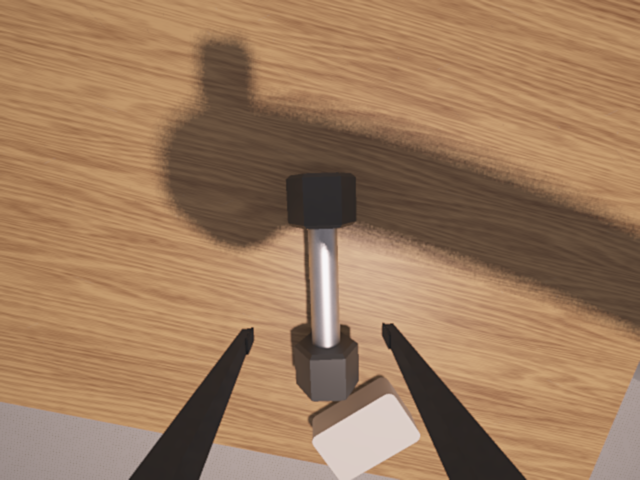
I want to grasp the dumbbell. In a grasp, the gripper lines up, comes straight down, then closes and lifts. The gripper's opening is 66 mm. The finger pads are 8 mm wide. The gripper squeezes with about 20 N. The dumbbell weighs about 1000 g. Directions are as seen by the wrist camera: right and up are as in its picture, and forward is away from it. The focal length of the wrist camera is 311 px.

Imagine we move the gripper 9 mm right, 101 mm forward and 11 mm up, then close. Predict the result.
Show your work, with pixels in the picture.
Open fingertips: (290, 284) and (368, 282)
Their height above the table: 21 mm
Way in: clear.
The fingers overlap it by 15 mm from their tips.
Width at the pads: 23 mm
Once gripped, the pads press on it head-on.
Weight: about 1000 g
Center of mass: (324, 285), 1 mm horizontally from the middle of where it's gripped
The pads can hold that.
Answer: It's held firmly, and lifts cleanly.
